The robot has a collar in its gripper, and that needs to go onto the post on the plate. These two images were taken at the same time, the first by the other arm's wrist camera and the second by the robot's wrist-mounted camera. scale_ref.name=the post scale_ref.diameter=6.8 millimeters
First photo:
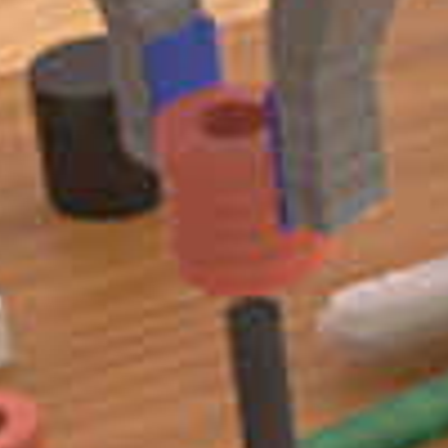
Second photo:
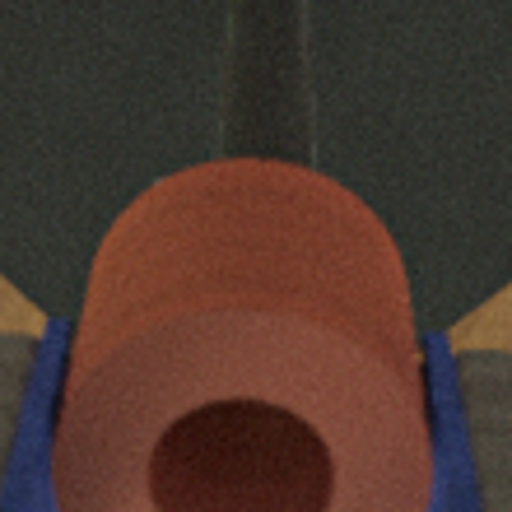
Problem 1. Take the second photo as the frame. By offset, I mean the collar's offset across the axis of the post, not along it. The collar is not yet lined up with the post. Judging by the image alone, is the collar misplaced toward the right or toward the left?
Toward the left
